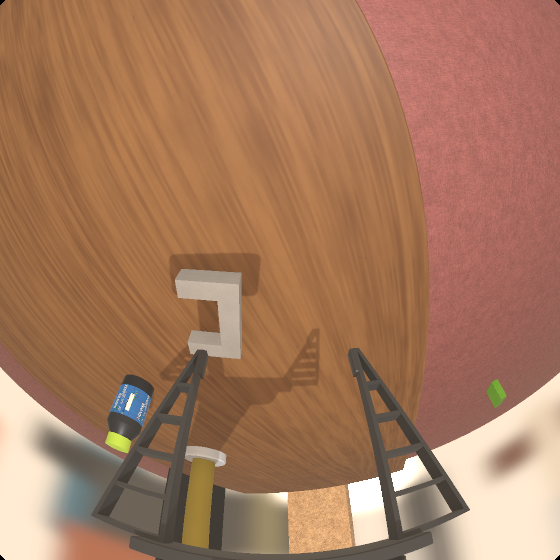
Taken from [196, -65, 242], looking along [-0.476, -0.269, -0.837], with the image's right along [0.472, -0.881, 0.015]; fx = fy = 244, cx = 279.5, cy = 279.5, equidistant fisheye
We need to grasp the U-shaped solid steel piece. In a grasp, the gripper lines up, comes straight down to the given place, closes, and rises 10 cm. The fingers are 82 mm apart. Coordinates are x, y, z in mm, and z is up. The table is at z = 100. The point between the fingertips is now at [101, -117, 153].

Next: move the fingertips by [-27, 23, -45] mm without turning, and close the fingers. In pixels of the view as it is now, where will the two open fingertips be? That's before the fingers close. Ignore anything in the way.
[183, 317] and [289, 318]

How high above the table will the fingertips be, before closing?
8 mm

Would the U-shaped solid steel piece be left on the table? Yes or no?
No

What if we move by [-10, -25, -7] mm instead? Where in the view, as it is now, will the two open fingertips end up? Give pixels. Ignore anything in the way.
[242, 365] and [364, 361]

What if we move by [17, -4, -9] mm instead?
[226, 326] and [367, 323]

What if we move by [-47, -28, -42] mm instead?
[233, 356] and [328, 355]

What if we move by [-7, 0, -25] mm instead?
[212, 330] and [333, 329]

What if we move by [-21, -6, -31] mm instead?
[215, 339] and [327, 338]

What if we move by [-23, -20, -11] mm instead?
[228, 368] and [345, 366]

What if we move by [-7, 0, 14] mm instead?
[199, 377] and [344, 377]

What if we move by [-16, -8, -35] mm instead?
[221, 331] and [332, 330]
